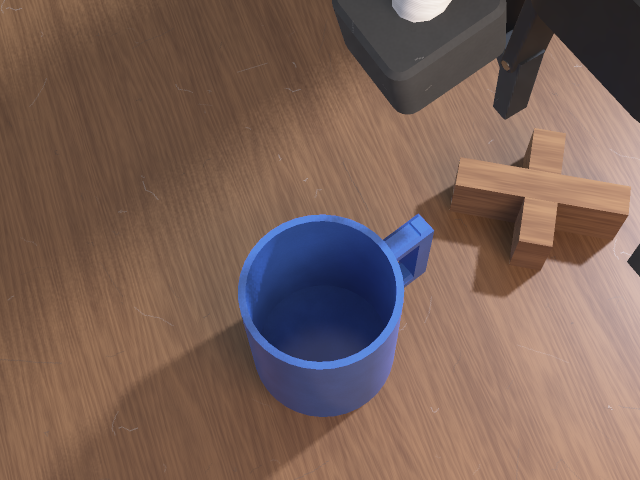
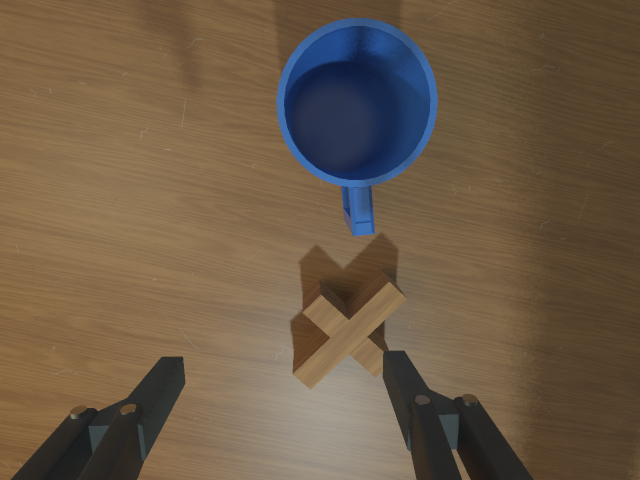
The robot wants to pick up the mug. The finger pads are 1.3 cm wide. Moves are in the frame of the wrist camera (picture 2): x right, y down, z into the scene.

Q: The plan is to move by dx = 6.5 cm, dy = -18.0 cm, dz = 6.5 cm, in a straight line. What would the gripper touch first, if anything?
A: The mug

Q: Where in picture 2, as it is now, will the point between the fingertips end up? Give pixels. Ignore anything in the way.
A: (407, 15)

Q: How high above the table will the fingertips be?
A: 3.7 cm

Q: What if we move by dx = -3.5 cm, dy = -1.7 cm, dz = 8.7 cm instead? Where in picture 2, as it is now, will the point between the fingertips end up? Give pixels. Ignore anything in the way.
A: (241, 296)

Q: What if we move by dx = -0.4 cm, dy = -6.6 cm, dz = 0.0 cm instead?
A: (275, 206)

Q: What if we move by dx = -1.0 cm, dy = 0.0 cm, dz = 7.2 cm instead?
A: (278, 328)

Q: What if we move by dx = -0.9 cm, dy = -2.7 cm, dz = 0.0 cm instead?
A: (262, 301)
